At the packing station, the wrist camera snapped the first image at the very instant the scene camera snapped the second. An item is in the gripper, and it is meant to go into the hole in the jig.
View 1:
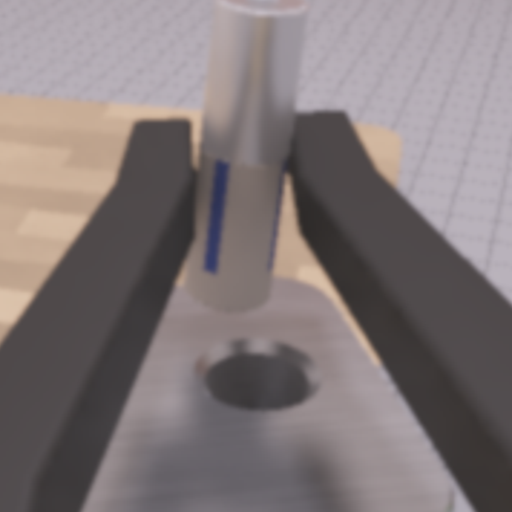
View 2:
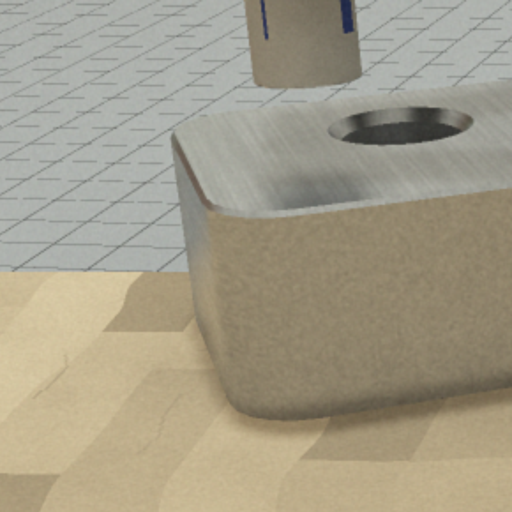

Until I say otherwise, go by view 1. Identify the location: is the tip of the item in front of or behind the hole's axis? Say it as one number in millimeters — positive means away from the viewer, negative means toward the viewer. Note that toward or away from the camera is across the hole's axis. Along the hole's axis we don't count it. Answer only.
11

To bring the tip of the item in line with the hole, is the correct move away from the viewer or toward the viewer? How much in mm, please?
Toward, 11 mm

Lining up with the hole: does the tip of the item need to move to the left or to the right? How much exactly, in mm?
Right, 5 mm

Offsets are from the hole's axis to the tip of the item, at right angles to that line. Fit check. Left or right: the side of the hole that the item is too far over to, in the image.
Left
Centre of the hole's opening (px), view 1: (257, 373)
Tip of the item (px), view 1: (226, 291)
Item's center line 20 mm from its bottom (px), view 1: (240, 181)
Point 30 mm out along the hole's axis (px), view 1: (263, 201)
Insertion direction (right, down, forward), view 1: [0.03, 0.94, 0.35]
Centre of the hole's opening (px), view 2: (401, 125)
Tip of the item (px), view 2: (308, 81)
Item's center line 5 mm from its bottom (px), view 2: (304, 43)
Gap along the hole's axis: 8 mm
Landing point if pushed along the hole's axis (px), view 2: (314, 139)
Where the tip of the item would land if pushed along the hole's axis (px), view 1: (225, 332)

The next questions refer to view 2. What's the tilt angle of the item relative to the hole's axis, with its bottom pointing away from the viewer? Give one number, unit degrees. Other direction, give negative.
-5

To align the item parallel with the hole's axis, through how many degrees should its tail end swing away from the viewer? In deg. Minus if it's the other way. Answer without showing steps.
-5
